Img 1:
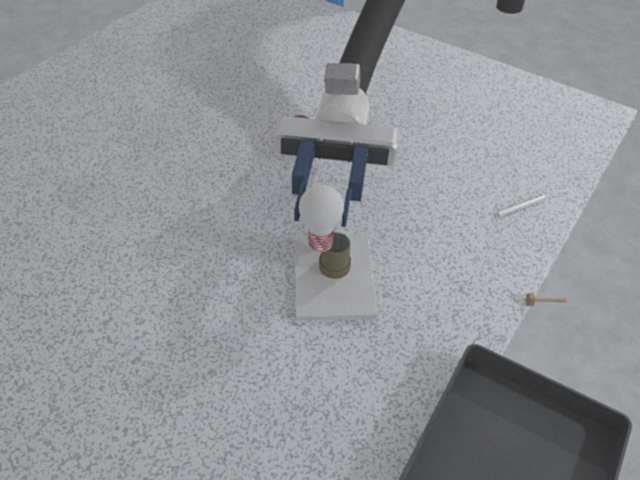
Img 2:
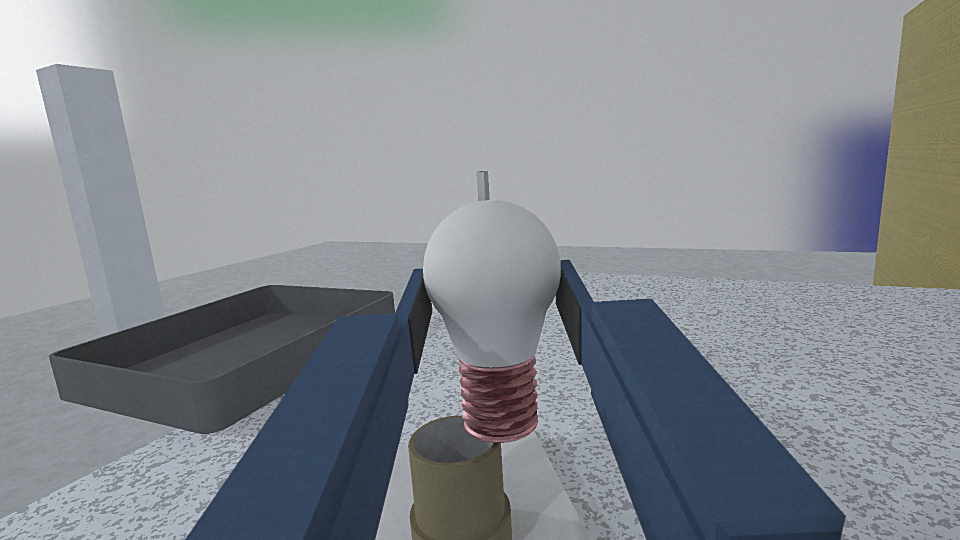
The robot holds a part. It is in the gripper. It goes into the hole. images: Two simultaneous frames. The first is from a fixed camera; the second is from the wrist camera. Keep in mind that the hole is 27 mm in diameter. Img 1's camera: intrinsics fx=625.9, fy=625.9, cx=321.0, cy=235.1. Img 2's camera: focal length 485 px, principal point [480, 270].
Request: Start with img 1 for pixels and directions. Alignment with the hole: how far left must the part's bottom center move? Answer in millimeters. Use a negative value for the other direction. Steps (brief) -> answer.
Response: Bottom at [320, 242], hole at [336, 242]
Gap along the axis ≈ 1.8 mm
Pushed straight in, it lands at [320, 244]
Its miss has a component of 15.4 px left
Scale that way ≈ 0.96 px/mm
Offset = 15.4 / 0.96 = 16.0 mm
Answer: -16.0

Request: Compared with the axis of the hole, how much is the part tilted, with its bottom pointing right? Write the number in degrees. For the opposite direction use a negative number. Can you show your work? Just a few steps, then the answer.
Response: Bottom at [320, 242]
50 mm back along its center line: [321, 209]
If it were straight, that would be at [321, 209]
The difference has a component of 0.1 px left
At about 1.02 px/mm, that's 0.1 / 1.02 = 0.1 mm
Its top leans asin(0.1 / 50) = 0° that way
Answer: 0

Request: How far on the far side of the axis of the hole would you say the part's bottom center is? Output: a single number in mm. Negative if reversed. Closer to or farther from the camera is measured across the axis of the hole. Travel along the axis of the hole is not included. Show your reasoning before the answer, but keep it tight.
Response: Img 1: bottom at [320, 242], hole at [336, 242]
Img 2: bottom at [500, 424], hole at [454, 438]
Let g be the gap along the axis, d the offset away from img 1's camera, and s the offset to the right in img 1
s ≈ -16.1 mm
In img 1 it looks -1.0 mm out along the axis: 0.66 g + 0.75 d + 0.01 s = -1.0
In img 2 it looks 2.9 mm out along the axis: 0.85 g - 0.52 d = 2.9
Solving: g = 1.8 mm, d = -2.7 mm
Answer: -2.7
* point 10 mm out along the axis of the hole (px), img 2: [452, 410]
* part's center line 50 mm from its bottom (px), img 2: [492, 280]
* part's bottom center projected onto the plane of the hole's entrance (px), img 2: [501, 429]
